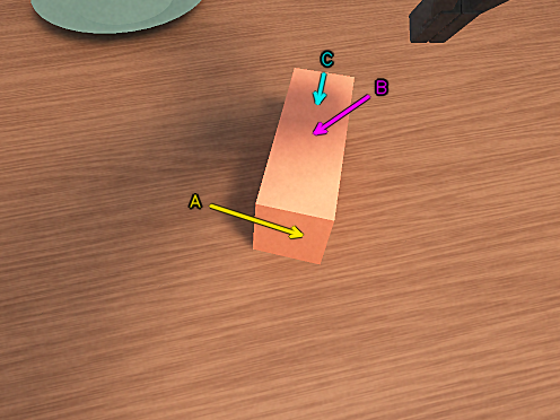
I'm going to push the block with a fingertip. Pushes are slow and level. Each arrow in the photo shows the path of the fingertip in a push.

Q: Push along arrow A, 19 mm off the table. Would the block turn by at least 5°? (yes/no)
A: yes
